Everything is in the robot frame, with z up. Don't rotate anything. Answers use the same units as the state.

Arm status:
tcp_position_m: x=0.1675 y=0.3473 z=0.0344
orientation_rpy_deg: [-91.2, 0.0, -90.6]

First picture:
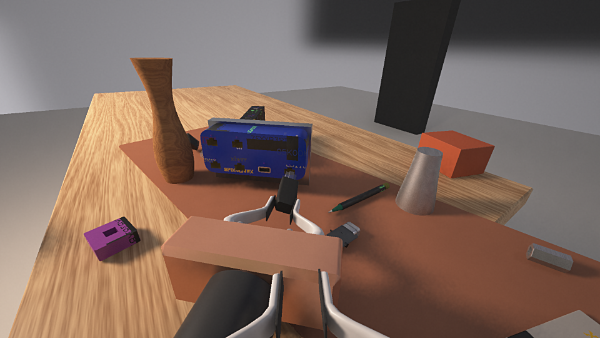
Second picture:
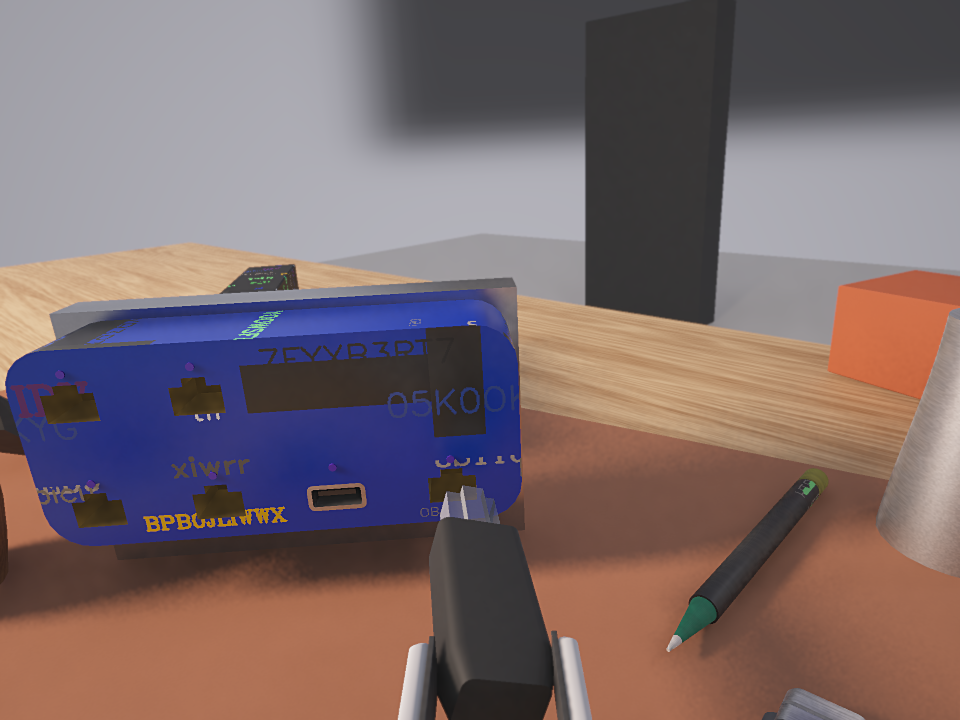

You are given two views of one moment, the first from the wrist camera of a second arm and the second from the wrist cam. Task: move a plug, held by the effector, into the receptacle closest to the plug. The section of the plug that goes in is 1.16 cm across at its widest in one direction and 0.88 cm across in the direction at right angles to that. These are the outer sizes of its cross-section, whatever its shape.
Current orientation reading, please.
[-91.2, 0.0, -90.6]
